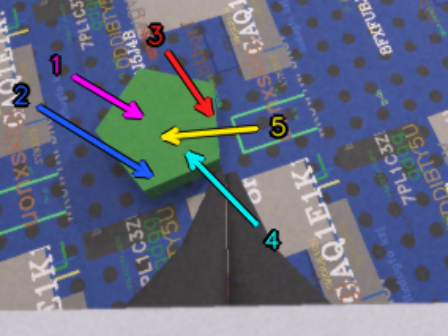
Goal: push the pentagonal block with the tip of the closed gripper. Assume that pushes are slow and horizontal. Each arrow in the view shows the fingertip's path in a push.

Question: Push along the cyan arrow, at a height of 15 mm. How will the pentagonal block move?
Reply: It slides along with almost no turn.
